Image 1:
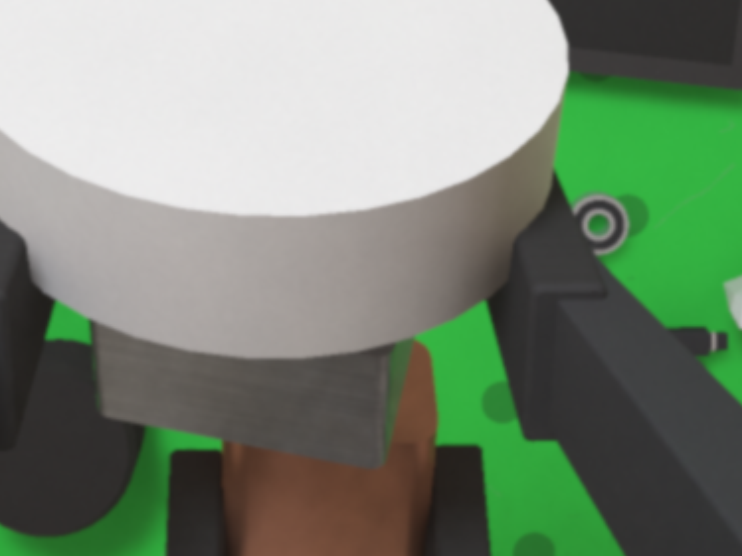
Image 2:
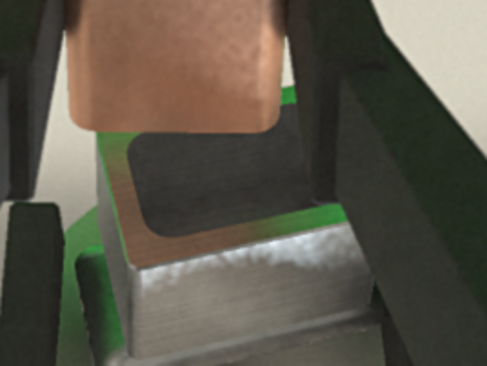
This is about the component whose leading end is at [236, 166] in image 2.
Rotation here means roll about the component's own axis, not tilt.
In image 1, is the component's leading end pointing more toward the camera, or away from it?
Away
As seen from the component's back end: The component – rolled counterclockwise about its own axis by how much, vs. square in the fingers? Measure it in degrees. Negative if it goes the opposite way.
-14
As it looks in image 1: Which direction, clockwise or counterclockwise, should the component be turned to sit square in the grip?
Counterclockwise
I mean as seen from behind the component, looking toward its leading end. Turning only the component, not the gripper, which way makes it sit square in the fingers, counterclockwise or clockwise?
Counterclockwise
